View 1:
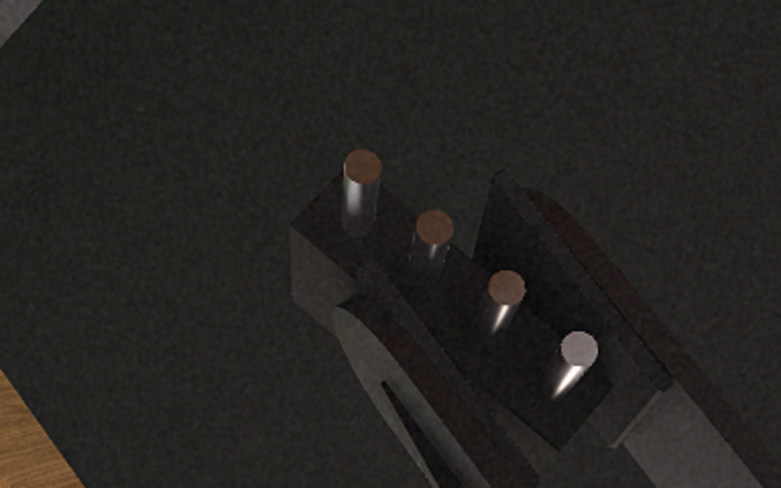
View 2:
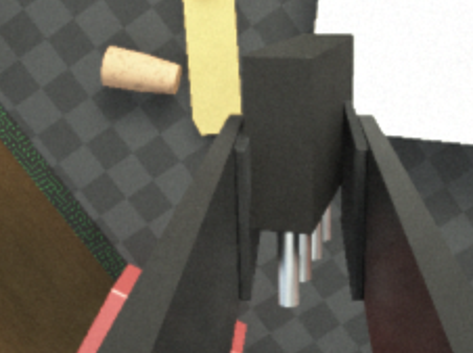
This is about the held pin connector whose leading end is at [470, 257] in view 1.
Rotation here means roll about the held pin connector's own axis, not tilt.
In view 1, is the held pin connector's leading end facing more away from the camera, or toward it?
toward
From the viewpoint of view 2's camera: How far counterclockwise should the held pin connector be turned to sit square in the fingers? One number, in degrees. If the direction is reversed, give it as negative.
14
